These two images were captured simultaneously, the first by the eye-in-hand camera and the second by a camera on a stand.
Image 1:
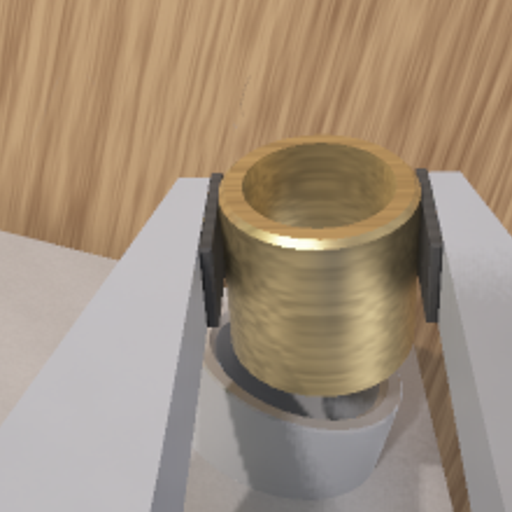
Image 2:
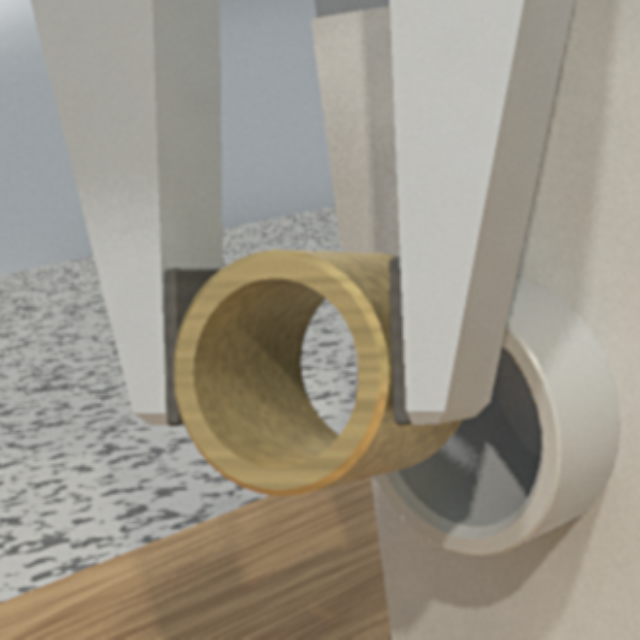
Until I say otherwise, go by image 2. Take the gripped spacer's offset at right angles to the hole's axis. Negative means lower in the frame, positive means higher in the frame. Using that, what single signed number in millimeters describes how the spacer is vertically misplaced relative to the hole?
+10.8 mm

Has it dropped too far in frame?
No

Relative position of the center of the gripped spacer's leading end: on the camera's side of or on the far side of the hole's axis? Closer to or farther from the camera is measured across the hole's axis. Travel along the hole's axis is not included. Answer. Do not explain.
camera's side

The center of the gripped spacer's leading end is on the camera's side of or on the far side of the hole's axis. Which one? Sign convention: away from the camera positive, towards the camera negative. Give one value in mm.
-3.7

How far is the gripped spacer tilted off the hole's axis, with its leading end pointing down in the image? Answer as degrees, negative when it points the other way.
4.3

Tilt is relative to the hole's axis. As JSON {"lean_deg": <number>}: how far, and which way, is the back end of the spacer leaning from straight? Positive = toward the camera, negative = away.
{"lean_deg": 20.5}

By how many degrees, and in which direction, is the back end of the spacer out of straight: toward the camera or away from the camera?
20.5°, toward the camera

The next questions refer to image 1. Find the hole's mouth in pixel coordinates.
(300, 356)

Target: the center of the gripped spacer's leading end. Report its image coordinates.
(322, 327)

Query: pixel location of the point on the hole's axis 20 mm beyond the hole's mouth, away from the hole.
(336, 254)

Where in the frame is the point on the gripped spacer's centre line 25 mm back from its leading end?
(319, 189)

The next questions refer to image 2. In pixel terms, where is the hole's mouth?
(450, 424)

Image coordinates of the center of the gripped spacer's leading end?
(375, 362)

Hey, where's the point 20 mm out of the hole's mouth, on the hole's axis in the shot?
(346, 463)

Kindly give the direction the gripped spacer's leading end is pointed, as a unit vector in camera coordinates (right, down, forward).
[0.38, 0.06, 0.92]

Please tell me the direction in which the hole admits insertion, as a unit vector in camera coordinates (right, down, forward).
[0.64, -0.13, 0.75]

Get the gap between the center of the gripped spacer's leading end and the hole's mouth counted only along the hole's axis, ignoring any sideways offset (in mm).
13.2 mm

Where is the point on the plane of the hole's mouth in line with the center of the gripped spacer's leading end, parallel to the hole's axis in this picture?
(443, 340)

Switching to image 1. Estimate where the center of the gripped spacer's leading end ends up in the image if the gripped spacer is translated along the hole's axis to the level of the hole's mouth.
(297, 398)

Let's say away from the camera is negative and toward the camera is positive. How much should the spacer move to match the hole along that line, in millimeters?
-11.3 mm

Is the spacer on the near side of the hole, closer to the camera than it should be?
Yes
